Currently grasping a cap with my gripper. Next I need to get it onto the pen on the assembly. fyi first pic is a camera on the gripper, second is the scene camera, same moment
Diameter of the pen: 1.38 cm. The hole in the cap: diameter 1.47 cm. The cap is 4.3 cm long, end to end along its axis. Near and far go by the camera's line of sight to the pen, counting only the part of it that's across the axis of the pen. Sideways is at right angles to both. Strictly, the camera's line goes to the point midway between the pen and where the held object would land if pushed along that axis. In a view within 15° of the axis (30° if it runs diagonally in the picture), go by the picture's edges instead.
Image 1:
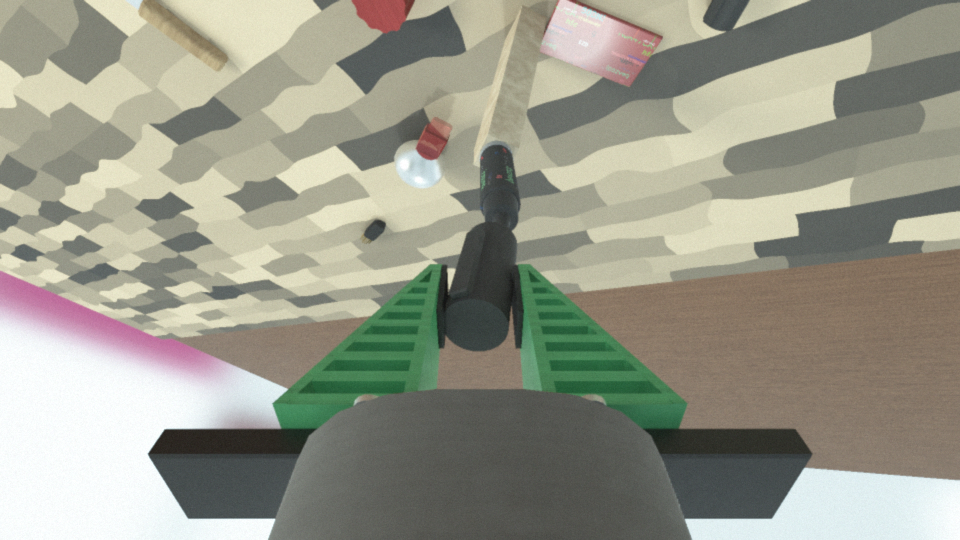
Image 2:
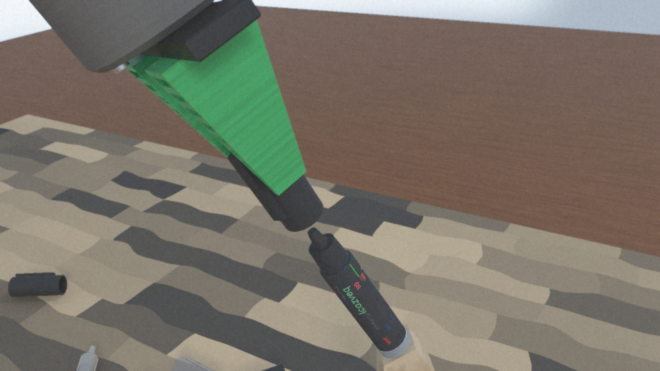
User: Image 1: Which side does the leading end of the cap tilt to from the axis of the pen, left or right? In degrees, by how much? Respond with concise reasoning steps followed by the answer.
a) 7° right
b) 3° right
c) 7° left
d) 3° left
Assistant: Leading end at (491, 244)
30 mm back along its center line: (480, 296)
If it were straight, that would be at (493, 297)
The difference has a component of 12.7 px left
At about 3.53 px/mm, that's 12.7 / 3.53 = 3.6 mm
Its rear end leans asin(3.6 / 30) = 7° that way, so its leading end points right
Answer: a
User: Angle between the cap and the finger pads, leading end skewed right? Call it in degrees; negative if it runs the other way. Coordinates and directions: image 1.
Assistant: 7
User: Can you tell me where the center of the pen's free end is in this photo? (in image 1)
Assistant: (502, 229)
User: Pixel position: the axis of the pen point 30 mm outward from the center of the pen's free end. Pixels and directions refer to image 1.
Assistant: (506, 276)
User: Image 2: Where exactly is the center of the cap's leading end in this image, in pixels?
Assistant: (303, 215)
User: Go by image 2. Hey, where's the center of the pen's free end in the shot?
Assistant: (311, 230)
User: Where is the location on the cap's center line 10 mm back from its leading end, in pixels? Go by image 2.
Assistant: (291, 198)
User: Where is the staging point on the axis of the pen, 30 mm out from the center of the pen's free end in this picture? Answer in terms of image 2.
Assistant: (271, 176)
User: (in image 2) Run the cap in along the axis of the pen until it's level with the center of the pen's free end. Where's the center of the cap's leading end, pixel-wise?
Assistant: (316, 233)
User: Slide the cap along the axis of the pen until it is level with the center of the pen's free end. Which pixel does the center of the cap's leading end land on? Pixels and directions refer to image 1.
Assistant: (490, 230)
